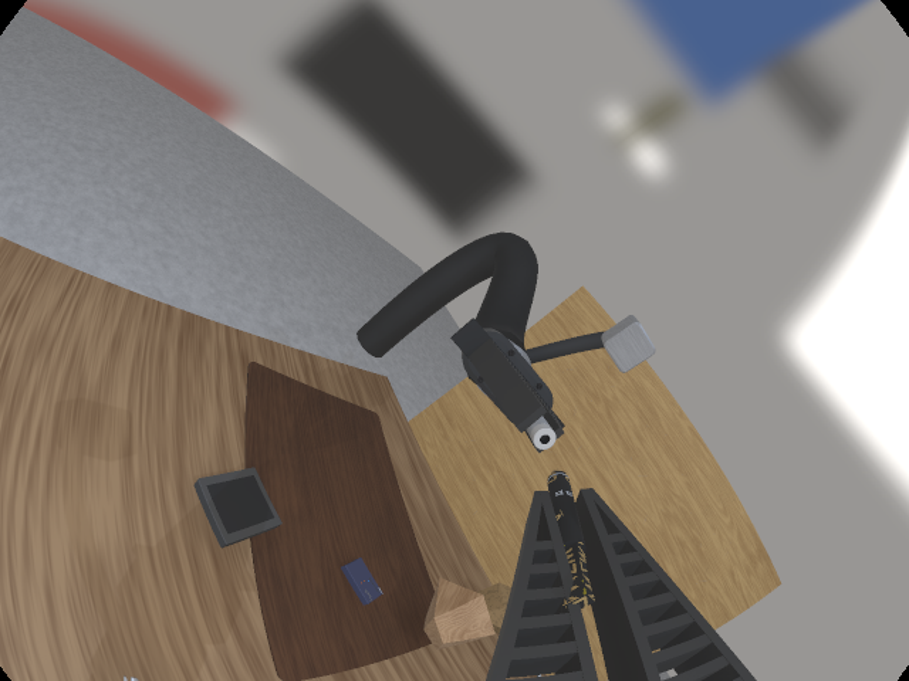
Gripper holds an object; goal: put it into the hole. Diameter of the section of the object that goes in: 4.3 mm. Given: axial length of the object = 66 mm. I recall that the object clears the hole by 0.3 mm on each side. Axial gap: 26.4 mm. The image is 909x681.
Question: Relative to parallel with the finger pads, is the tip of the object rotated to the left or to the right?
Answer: Right
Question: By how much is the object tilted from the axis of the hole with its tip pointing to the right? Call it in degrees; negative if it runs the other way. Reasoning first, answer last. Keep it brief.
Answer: Tip at [556, 473]
50 mm back along its center line: [572, 560]
If it were straight, that would be at [603, 557]
The difference has a component of 30.3 px to the left
At about 3.48 px/mm, that's 30.3 / 3.48 = 8.7 mm
Its rear end leans asin(8.7 / 50) = 10° that way, so its tip points to the right
Answer: 10
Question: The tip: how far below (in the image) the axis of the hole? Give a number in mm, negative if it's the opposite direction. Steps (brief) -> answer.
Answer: Tip at [556, 473], hole at [544, 439]
Gap along the axis ≈ 26.4 mm
Pushed straight in, it lands at [541, 446]
Its miss has a component of 6.8 px toward the bottom of the picture
Scale that way ≈ 1.99 px/mm
Offset = 6.8 / 1.99 = 3.4 mm
Answer: 3.4
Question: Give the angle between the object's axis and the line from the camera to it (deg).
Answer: 29
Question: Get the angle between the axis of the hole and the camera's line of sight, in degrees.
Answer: 28
